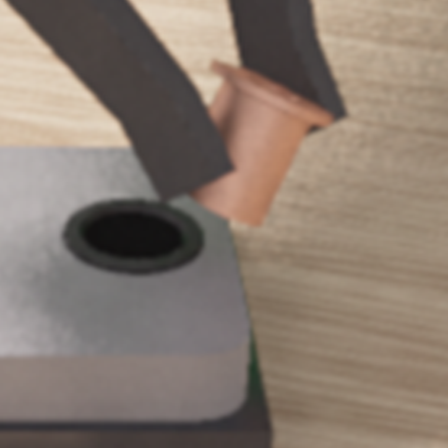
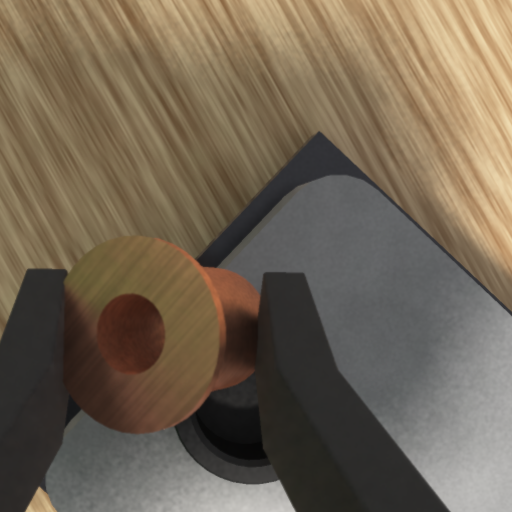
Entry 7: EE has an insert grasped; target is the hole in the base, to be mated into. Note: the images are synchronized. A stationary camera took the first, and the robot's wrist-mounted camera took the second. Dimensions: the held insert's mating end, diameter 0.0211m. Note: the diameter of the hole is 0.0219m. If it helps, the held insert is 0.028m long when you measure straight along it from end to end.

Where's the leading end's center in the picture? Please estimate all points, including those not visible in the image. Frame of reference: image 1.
(216, 204)
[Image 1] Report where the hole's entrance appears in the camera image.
(133, 231)
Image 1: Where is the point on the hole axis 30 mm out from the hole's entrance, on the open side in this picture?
(140, 107)
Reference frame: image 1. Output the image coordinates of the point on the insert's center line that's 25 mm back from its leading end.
(267, 99)
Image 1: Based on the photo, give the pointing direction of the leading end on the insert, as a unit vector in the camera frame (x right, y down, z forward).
[-0.43, 0.90, 0.01]
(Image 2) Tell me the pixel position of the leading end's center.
(213, 328)
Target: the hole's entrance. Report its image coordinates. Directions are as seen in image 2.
(252, 404)
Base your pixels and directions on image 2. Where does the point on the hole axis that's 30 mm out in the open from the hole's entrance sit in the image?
(275, 451)
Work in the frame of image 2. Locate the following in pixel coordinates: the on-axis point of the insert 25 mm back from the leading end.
(138, 333)
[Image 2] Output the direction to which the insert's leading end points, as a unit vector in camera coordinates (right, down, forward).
[0.52, 0.05, 0.85]
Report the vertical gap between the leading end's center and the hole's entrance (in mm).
10.1 mm
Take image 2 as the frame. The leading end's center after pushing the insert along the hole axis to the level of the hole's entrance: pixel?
(209, 321)
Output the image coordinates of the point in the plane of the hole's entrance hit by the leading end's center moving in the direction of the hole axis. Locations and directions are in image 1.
(213, 246)
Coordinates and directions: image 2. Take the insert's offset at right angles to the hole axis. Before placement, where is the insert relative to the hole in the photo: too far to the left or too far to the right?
It's too far to the left.
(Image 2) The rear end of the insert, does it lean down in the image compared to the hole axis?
No
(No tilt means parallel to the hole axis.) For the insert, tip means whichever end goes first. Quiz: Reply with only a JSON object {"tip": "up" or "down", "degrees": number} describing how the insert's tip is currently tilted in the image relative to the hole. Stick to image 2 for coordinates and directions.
{"tip": "down", "degrees": 5}
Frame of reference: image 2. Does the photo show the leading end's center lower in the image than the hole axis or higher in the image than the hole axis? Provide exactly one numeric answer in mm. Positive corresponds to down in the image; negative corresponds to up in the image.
-15.8
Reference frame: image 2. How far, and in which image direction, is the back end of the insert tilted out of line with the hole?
29° to the left
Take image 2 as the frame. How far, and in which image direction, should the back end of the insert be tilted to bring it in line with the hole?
29° to the right
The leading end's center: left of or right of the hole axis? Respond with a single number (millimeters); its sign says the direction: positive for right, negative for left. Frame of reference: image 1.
17.4
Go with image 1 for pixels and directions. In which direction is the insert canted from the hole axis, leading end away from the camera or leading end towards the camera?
Towards
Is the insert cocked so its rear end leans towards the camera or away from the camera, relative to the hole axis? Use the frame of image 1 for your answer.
Away
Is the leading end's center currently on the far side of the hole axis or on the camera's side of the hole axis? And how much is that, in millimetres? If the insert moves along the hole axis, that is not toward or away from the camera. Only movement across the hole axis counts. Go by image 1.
Camera's side, 4.0 mm
